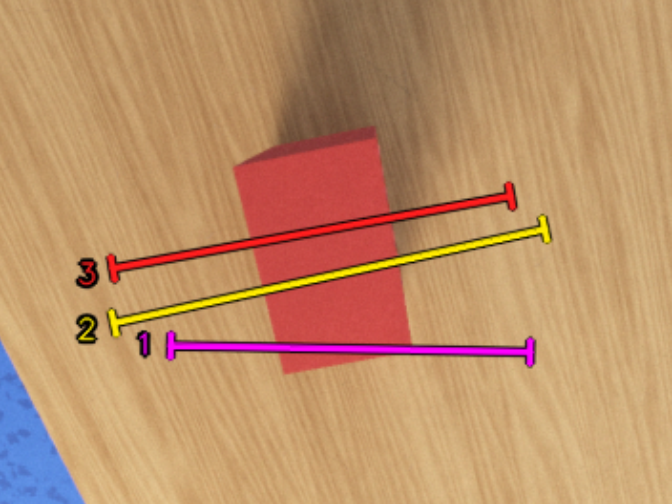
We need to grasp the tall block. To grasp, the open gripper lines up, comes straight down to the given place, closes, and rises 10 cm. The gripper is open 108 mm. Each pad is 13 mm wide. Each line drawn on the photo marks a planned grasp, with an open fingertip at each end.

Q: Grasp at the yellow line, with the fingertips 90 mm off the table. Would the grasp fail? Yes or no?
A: Yes
